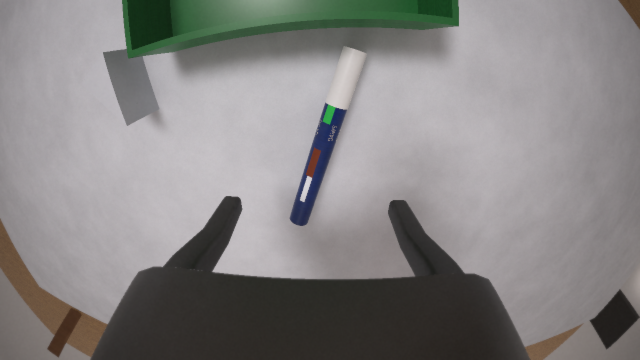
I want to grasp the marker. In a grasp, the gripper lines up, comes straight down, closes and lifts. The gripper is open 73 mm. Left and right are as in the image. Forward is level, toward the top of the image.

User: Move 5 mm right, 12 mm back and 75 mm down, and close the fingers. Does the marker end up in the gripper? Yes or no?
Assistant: No

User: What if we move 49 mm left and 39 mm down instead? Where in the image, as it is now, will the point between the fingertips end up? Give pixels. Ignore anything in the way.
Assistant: (238, 171)

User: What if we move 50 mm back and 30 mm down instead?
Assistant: (315, 241)
